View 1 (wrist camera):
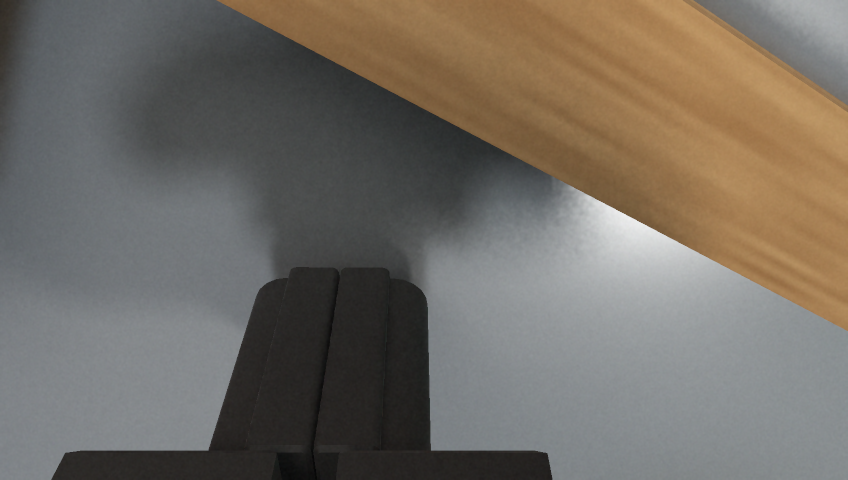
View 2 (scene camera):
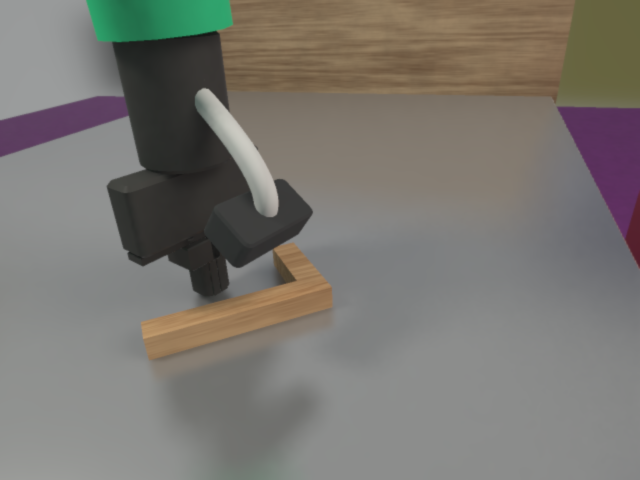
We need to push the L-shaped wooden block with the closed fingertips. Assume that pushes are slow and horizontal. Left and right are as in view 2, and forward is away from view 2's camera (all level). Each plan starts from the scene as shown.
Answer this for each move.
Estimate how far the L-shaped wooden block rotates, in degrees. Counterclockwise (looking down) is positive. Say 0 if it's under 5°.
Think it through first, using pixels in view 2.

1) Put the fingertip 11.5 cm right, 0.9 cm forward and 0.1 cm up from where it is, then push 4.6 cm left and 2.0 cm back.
Center of mass: [260, 298]
Path: [357, 274] to [298, 291]
Looking along the push, its line passes 0.1 cm right of the center of mass.
That leaves almost no lever to turn it.
Answer: 0

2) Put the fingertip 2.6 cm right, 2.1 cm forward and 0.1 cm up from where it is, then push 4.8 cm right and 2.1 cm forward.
Center of mass: [260, 298]
Path: [248, 271] to [307, 256]
Looking along the push, its line passes 4.7 cm left of the center of mass.
Pushing on the left turns it clockwise.
Answer: -25

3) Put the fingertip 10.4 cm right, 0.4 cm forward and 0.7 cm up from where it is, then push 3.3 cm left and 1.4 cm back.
Center of mass: [260, 298]
Path: [345, 271] to [302, 283]
Looking along the push, its line passes 0.1 cm right of the center of mass.
That leaves almost no lever to turn it.
Answer: 0

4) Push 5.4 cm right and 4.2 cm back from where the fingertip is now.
Center of mass: [260, 298]
Path: [211, 287] to [275, 317]
Looking along the push, its line passes 0.7 cm right of the center of mass.
Pushing on the right turns it counterclockwise.
Answer: 27

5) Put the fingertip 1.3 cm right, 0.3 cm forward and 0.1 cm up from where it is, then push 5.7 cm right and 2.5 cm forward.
Center of mass: [260, 298]
Path: [228, 283] to [302, 264]
Looking along the push, its line passes 3.6 cm left of the center of mass.
Pushing on the left turns it clockwise.
Answer: -16

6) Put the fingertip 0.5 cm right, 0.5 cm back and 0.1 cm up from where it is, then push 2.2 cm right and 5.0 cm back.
Center of mass: [260, 298]
Path: [215, 290] to [232, 330]
Looking along the push, its line passes 2.7 cm right of the center of mass.
Pushing on the right turns it counterclockwise.
Answer: 25

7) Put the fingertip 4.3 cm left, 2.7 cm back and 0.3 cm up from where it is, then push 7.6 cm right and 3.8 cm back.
Center of mass: [260, 298]
Path: [144, 306] to [240, 337]
Looking along the push, its line passes 4.1 cm right of the center of mass.
Pushing on the right turns it counterclockwise.
Answer: 34

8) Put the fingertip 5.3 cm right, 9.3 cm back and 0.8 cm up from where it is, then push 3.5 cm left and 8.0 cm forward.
Center of mass: [260, 298]
Path: [265, 359] to [230, 287]
Looking along the push, its line passes 1.7 cm left of the center of mass.
Pushing on the left turns it clockwise.
Answer: -36
